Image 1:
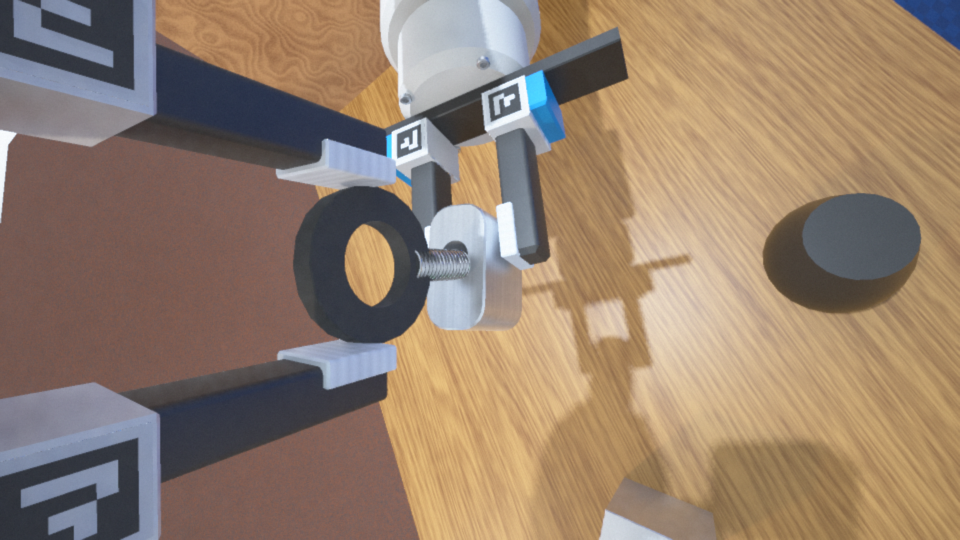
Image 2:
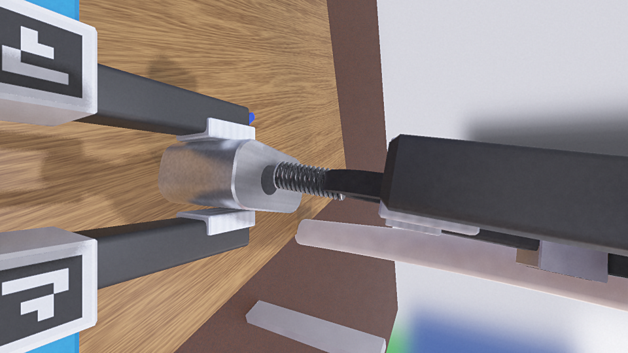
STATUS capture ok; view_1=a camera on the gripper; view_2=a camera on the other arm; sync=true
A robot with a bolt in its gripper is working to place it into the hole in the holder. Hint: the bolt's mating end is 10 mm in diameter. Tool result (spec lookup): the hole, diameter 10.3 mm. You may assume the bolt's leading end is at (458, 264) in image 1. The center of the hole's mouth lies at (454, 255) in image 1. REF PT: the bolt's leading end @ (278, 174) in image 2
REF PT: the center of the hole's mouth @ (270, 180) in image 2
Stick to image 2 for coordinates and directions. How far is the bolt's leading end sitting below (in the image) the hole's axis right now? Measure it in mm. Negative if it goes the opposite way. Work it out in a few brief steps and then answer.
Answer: Tip at (278, 174), hole at (270, 180)
Gap along the axis ≈ 1.0 mm
Pushed straight in, it lands at (276, 174)
Its miss has a component of 5.5 px toward the top of the picture
Scale that way ≈ 2.9 px/mm
Offset = 5.5 / 2.9 = 1.9 mm
=> -1.9
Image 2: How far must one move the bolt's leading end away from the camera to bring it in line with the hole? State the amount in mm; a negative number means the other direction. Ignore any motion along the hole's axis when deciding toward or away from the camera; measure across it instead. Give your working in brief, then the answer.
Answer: Image 2: tip at (278, 174), hole at (270, 180)
Image 1: tip at (458, 264), hole at (454, 255)
Let g be the gap along the axis, d the offset away from image 2's camera, and s the offset downward in image 2
s ≈ -1.9 mm
In image 2 it looks 2.9 mm out along the axis: 0.82 g + 0.58 d + 0.01 s = 2.9
In image 1 it looks 2.4 mm across the axis (down is positive): 0.88 d + 0.48 s = 2.4
Solving: g = 0.9 mm, d = 3.8 mm
=> -3.8
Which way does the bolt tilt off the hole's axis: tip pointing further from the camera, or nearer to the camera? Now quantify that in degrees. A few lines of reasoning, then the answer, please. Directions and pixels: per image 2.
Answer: Tip at (278, 174)
30 mm back along its center line: (364, 189)
If it were straight, that would be at (363, 176)
The difference has a component of 3.4 px further from the camera
At about 0.87 px/mm, that's 3.4 / 0.87 = 3.9 mm
Its tail end leans asin(3.9 / 30) = 7° that way, so its tip points nearer to the camera
=> 7 deg nearer
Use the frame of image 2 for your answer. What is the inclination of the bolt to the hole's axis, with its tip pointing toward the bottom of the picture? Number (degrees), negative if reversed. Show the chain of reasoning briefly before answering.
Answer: Tip at (278, 174)
30 mm back along its center line: (364, 189)
If it were straight, that would be at (363, 176)
The difference has a component of 12.9 px toward the bottom of the picture
At about 3.26 px/mm, that's 12.9 / 3.26 = 4.0 mm
Its tail end leans asin(4.0 / 30) = 8° that way, so its tip points toward the top of the picture
=> -8
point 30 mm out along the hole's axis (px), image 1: (396, 235)
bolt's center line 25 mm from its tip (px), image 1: (404, 264)
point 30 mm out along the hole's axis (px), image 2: (356, 182)
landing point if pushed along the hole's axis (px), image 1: (460, 265)
